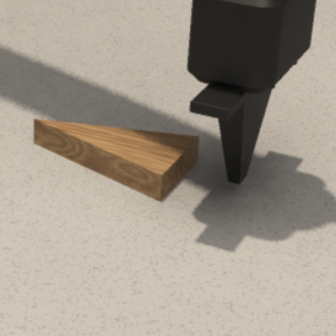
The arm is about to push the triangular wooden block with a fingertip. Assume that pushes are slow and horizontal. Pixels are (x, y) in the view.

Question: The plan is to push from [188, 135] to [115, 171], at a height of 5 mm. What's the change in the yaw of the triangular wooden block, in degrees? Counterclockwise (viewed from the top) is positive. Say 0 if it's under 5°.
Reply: -40
